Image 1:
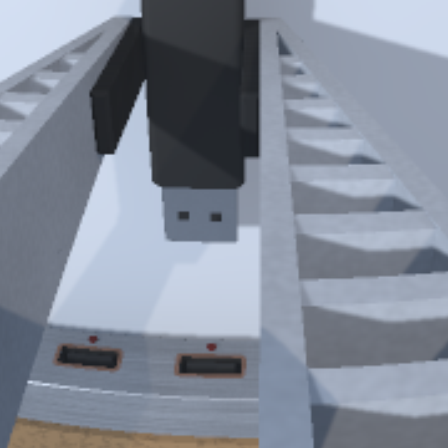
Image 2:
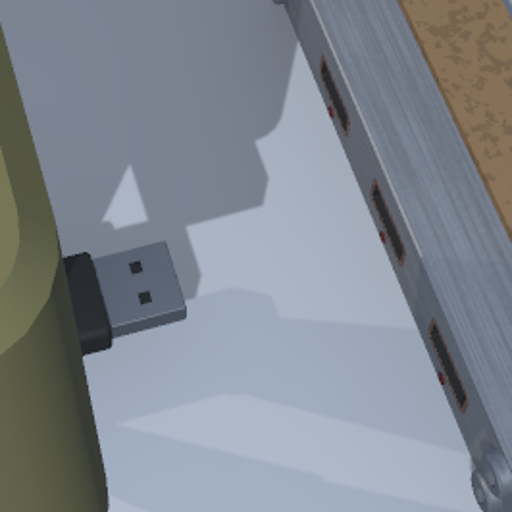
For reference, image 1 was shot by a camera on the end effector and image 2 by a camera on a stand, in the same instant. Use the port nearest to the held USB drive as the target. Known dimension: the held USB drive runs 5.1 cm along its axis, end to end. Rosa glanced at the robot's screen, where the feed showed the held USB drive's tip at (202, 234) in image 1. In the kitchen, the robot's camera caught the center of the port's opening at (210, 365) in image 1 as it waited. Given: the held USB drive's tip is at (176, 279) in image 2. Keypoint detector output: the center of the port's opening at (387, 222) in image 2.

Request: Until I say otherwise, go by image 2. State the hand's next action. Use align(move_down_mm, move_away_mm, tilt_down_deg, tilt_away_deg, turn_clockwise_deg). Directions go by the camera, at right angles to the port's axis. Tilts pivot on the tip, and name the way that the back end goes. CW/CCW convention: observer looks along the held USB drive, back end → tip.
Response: align(0.0, 0.0, 1, 0, 0)
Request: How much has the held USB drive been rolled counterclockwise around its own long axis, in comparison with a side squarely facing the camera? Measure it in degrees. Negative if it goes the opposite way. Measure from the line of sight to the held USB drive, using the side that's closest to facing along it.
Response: +24
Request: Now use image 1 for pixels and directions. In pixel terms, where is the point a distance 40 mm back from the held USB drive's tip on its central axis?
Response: (194, 13)
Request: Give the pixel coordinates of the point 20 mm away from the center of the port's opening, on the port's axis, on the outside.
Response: (205, 297)
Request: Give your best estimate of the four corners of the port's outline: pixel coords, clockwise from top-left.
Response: (180, 356), (241, 357), (241, 375), (178, 373)
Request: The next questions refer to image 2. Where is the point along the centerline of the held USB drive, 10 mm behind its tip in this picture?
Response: (114, 295)
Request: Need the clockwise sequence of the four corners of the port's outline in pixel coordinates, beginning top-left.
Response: (375, 182), (404, 249), (400, 262), (372, 196)
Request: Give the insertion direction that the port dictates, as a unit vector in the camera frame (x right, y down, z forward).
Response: [0.96, -0.24, 0.12]
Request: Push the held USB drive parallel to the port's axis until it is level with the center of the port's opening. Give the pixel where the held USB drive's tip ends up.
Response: (387, 222)
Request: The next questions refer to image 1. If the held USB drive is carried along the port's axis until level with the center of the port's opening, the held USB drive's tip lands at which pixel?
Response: (210, 365)
